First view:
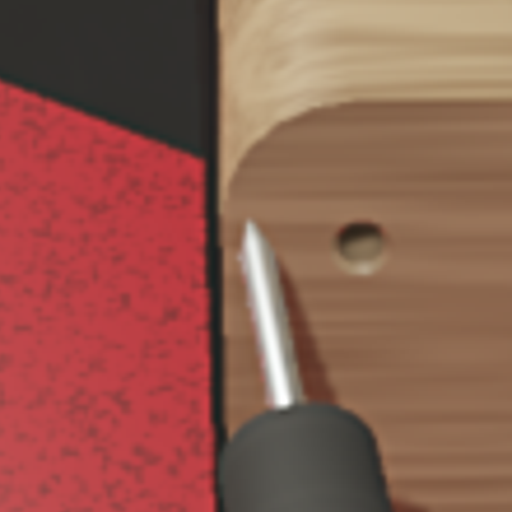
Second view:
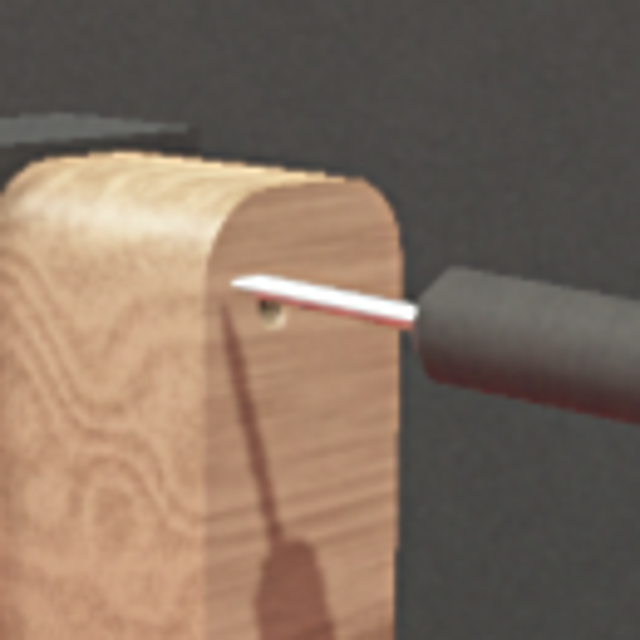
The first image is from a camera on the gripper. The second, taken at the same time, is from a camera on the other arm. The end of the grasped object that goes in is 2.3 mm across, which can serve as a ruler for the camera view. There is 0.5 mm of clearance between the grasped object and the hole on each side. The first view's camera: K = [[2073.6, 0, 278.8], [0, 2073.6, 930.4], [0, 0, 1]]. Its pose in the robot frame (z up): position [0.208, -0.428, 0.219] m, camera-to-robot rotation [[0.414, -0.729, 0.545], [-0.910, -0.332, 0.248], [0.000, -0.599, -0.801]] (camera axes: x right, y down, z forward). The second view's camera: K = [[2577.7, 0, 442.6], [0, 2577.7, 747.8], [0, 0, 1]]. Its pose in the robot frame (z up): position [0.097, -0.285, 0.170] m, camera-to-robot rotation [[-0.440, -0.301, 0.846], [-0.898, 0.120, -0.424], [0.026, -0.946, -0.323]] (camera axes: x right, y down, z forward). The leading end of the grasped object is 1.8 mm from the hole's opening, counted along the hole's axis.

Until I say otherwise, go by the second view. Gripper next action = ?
Tilt the grasped object's tail end 2° up in the image and 7° towards the camera, pivoting on its tip. Move the grasped object 1.7 mm down in the image and 8.4 mm away from the camera. Then push it straight in.
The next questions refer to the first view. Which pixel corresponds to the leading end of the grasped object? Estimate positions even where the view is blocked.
(250, 222)
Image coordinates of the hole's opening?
(360, 248)
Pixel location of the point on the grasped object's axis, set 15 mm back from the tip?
(280, 369)
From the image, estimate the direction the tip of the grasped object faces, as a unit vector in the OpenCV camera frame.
[-0.14, -0.83, 0.54]
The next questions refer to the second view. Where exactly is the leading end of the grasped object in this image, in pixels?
(232, 282)
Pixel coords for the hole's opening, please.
(274, 307)
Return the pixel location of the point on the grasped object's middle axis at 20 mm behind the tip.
(414, 318)
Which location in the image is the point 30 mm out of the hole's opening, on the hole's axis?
(525, 347)
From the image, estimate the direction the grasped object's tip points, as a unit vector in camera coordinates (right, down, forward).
[-0.85, -0.25, 0.47]
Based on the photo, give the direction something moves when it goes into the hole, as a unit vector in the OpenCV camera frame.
[-0.79, -0.22, 0.58]
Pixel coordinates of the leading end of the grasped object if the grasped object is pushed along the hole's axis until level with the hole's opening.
(218, 279)
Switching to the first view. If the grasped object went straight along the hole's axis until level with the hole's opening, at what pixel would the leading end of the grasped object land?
(250, 207)
